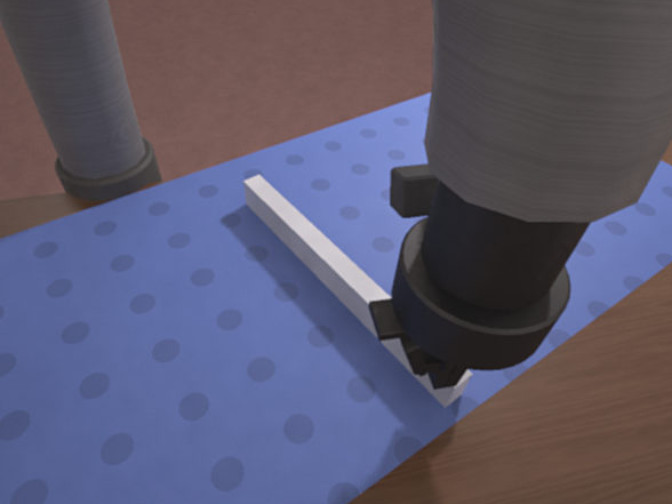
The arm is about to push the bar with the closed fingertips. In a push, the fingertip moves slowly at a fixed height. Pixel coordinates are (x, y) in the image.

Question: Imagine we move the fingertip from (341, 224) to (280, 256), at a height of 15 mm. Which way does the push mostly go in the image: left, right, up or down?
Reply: left

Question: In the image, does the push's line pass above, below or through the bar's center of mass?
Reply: Above it

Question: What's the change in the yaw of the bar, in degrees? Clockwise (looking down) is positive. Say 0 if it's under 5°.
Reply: -21
